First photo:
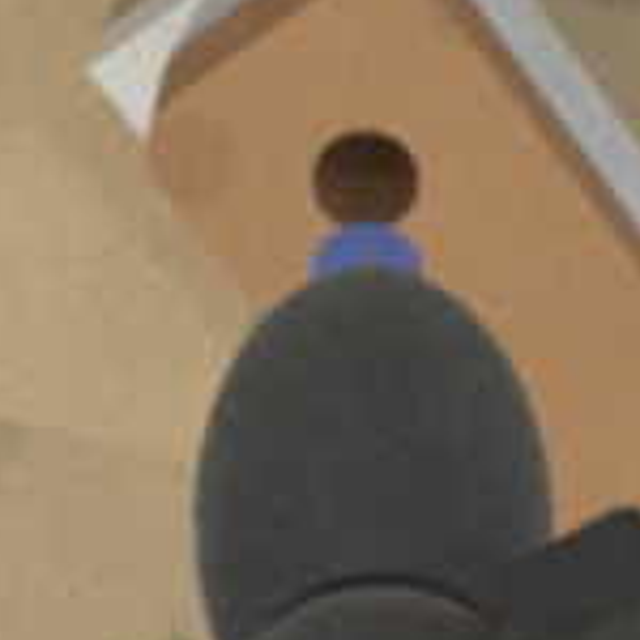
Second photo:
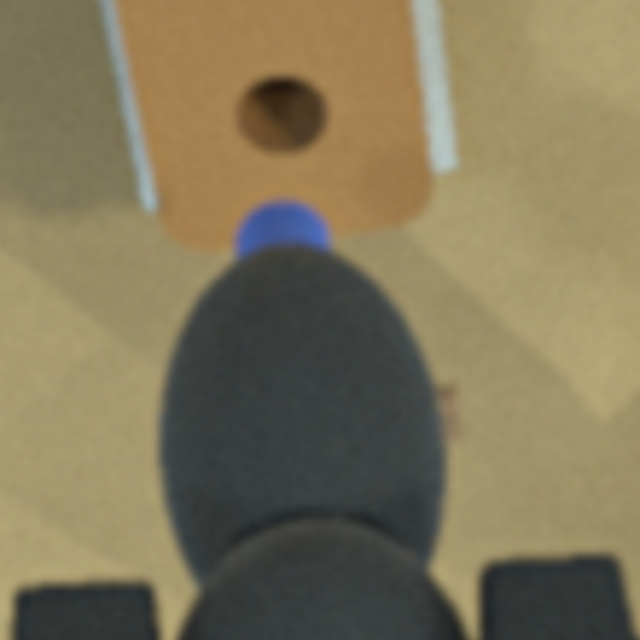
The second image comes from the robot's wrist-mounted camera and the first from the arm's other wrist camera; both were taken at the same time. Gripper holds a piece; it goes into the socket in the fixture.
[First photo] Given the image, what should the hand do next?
Swing the piece's rear end 3° towards the camera, pivoting on its tip. Move the piece 1 mm away from the camera. Then push it straight in.
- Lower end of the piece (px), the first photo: (366, 271)
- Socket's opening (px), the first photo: (365, 181)
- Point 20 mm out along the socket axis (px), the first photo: (365, 314)
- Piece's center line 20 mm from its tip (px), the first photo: (372, 454)
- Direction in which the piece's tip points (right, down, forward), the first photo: [-0.07, -0.50, 0.86]
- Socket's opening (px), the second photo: (282, 115)
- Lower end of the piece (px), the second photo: (282, 238)
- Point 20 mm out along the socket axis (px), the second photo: (291, 259)
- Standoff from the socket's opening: 16 mm
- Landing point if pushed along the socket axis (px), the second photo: (275, 124)
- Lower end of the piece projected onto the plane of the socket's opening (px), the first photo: (366, 168)

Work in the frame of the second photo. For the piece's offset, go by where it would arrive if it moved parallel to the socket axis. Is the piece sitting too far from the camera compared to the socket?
Yes

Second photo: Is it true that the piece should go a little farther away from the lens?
No

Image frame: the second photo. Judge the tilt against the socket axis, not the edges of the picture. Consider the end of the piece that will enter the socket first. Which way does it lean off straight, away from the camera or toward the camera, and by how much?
Away from the camera, 3°
